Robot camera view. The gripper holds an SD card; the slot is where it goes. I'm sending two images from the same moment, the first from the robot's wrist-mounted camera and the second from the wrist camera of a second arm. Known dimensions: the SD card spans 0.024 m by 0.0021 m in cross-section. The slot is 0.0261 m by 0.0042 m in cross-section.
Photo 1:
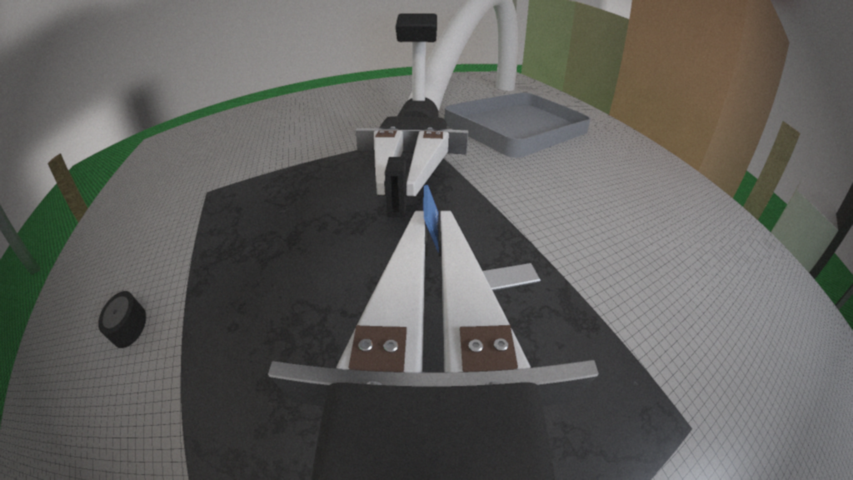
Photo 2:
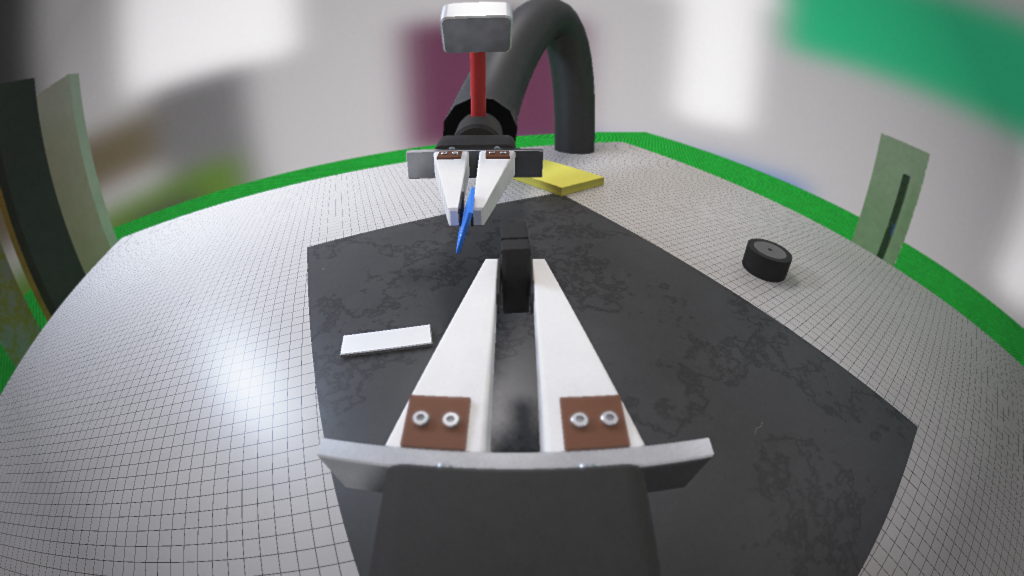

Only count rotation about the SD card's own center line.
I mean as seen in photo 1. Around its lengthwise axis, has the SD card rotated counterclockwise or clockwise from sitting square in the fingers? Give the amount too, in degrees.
17.9° counterclockwise

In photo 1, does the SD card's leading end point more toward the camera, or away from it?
Away

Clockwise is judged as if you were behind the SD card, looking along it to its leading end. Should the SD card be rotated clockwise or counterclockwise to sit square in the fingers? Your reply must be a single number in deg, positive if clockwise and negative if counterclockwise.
17.9

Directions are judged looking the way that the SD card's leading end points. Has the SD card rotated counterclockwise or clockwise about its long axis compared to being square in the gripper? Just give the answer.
Counterclockwise

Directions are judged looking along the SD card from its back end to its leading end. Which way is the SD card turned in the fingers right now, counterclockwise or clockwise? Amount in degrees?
17.9° counterclockwise
